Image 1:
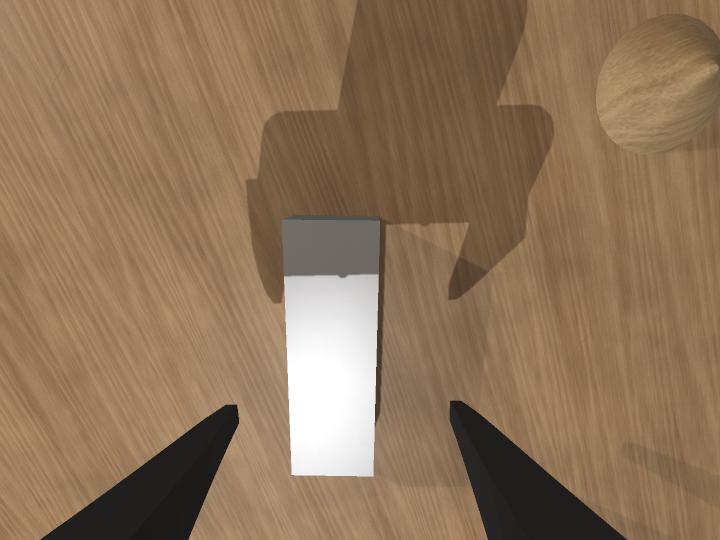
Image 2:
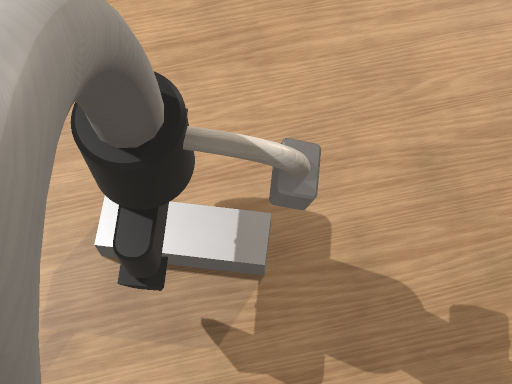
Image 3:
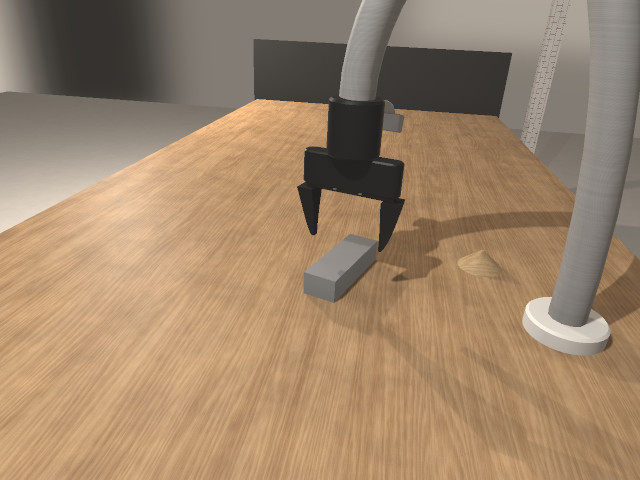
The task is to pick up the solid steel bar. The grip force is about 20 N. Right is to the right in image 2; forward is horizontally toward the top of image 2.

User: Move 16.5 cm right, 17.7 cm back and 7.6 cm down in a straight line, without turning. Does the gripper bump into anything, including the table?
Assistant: Yes.
